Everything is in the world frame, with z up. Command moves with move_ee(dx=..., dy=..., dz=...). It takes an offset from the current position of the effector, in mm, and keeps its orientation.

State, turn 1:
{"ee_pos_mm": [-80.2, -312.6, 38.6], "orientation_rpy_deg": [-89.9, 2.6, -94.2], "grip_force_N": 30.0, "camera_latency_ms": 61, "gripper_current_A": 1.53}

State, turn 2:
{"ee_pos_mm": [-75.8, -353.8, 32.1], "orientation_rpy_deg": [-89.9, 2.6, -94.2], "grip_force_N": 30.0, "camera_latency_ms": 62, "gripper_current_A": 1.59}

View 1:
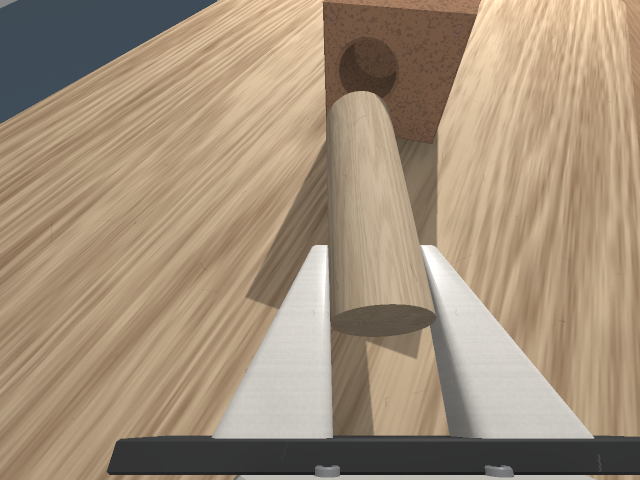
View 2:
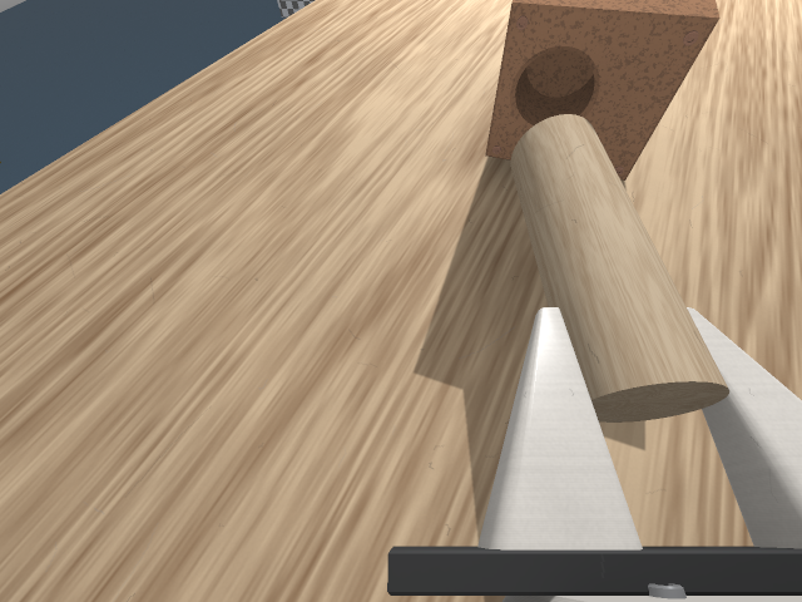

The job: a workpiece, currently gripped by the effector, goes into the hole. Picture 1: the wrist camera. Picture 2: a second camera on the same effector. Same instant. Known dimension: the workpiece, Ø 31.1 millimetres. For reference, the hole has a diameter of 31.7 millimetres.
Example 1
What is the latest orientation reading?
[-89.9, 2.6, -94.2]
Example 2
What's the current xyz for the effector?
[-75.8, -353.8, 32.1]
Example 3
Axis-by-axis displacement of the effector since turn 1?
[4.4, -41.2, -6.5]
